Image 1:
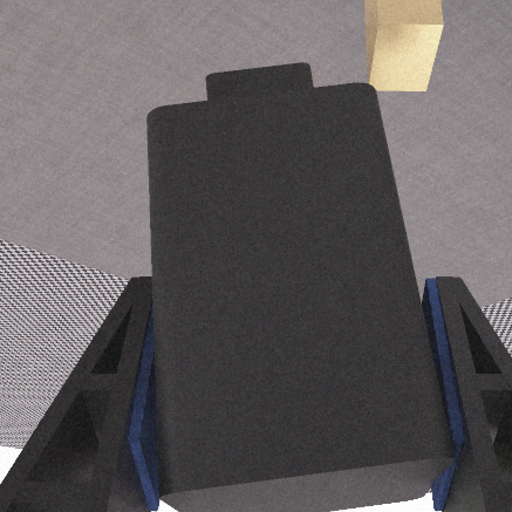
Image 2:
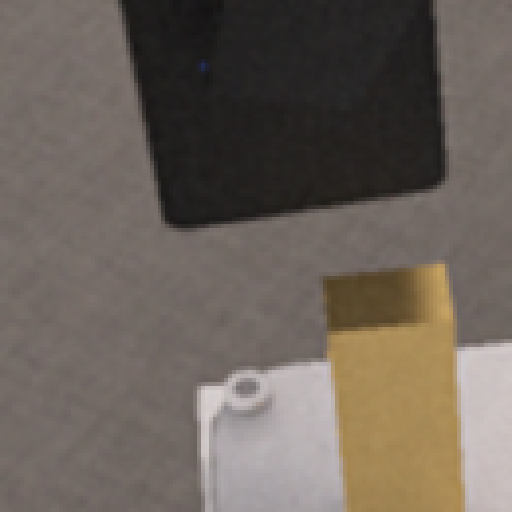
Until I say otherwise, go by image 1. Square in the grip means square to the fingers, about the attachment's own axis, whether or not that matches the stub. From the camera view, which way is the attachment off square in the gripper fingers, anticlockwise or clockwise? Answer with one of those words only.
anticlockwise

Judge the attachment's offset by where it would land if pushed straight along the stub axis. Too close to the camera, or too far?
Too far.

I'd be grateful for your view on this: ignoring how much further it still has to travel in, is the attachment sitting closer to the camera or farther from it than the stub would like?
farther

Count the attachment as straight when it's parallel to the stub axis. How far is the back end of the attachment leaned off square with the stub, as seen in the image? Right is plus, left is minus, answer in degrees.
8°

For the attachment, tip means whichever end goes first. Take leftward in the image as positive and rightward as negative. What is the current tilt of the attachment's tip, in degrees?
8°

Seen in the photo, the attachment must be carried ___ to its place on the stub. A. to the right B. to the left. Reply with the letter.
A

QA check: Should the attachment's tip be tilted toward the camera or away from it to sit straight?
The tip should be tilted 2° away from the camera.

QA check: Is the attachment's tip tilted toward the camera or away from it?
The tip is tilted 2° toward the camera.

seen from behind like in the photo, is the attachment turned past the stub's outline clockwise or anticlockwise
anticlockwise

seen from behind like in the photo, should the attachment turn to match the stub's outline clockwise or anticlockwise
clockwise

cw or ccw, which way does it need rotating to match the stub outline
cw
